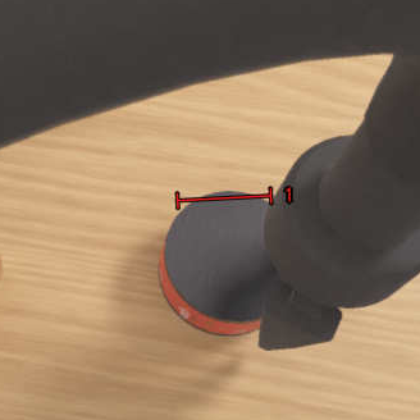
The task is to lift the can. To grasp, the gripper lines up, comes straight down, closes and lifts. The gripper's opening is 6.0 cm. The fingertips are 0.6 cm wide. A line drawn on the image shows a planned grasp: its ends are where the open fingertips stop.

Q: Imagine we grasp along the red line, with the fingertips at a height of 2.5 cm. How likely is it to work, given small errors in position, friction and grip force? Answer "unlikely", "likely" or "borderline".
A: unlikely
